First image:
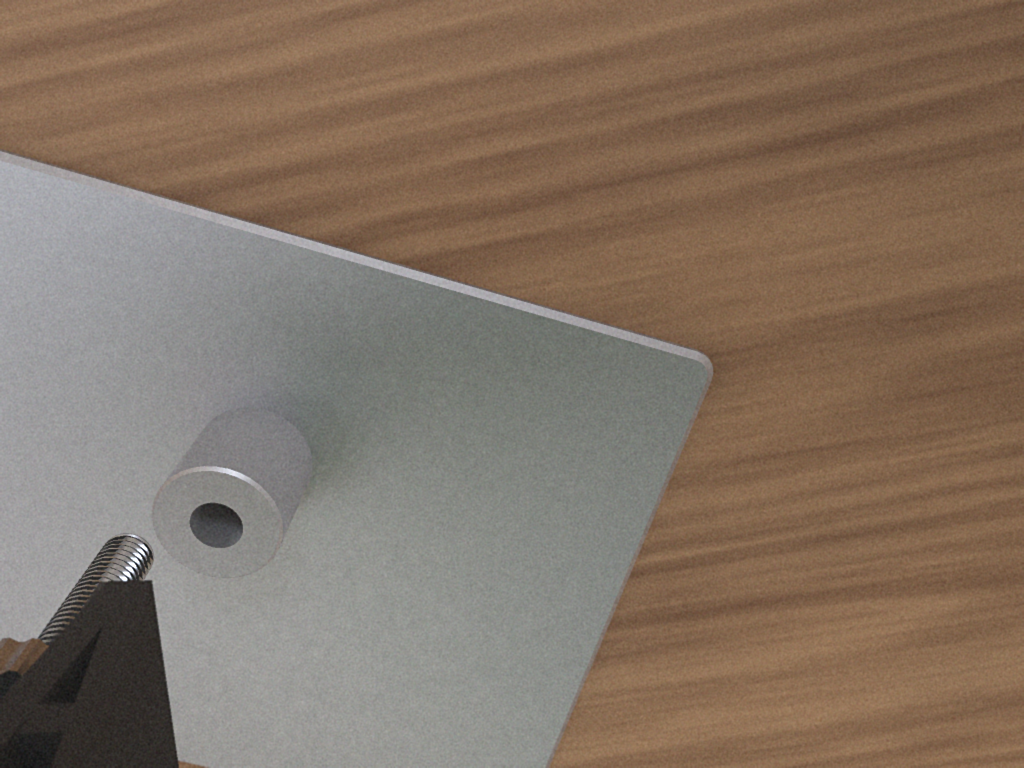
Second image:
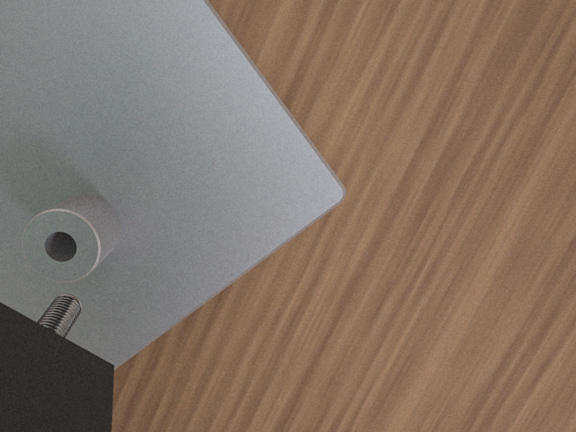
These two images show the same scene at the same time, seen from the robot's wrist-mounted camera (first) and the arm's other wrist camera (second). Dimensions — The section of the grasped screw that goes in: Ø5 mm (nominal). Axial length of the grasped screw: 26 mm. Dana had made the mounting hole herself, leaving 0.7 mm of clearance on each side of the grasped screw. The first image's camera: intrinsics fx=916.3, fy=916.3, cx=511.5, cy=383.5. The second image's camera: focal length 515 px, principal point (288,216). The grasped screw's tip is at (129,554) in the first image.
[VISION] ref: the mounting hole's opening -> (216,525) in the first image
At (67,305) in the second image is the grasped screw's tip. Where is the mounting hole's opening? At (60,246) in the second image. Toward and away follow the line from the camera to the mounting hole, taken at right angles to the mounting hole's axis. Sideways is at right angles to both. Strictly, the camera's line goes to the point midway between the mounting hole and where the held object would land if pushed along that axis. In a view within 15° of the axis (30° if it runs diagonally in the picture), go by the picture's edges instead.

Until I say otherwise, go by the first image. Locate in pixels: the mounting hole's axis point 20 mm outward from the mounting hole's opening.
(153,634)
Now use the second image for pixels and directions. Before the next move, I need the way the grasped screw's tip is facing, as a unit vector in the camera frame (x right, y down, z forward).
[-0.06, -0.33, 0.94]
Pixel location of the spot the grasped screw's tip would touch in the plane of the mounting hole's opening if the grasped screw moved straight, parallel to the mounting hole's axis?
(102,268)
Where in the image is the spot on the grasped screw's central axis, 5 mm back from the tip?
(57,321)
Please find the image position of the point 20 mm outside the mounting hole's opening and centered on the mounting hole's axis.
(15,280)
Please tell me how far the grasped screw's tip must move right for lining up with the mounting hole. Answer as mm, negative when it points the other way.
-8.1
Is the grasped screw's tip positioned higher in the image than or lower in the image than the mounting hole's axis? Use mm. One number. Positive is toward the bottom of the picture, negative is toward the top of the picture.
4.9
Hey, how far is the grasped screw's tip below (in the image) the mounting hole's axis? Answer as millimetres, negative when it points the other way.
4.9
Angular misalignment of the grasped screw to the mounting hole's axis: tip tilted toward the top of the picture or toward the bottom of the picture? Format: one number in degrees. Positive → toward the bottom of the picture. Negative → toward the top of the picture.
-7
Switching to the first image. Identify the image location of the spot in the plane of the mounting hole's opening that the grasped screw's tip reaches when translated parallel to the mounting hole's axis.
(197,456)
